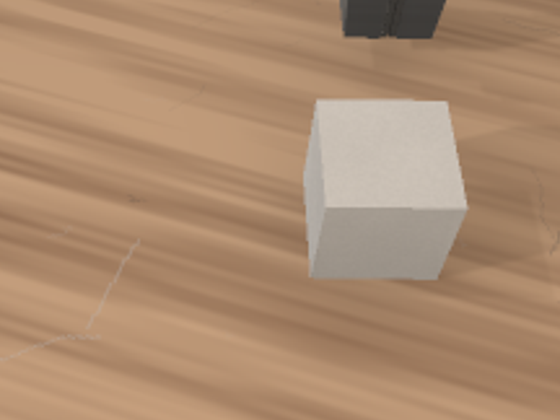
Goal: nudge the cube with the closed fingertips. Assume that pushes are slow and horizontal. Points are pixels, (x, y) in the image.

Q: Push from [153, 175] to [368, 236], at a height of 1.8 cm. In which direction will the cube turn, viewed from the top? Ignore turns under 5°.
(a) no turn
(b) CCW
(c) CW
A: b

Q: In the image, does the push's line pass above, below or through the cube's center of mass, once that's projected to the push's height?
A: Below it
